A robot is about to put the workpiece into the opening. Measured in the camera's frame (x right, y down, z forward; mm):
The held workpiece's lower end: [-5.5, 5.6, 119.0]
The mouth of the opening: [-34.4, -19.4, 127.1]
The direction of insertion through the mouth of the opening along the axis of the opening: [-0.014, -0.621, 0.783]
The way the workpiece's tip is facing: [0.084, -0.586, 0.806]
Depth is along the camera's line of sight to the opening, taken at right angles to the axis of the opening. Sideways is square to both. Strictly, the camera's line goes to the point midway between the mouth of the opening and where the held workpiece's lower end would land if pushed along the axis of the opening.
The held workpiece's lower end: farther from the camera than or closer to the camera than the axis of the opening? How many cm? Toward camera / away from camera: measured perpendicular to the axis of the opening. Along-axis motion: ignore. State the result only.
Farther, 0.7 cm

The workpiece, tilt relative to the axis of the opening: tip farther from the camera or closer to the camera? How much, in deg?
Farther, 1°

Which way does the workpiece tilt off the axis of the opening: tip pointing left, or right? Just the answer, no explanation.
Right

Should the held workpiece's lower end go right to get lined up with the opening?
No
